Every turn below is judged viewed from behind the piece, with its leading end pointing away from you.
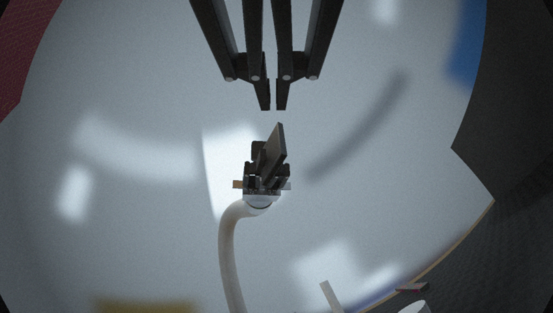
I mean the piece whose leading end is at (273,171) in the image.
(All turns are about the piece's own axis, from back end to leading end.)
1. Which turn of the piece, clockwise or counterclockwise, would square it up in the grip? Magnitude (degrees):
clockwise, 18.7 degrees
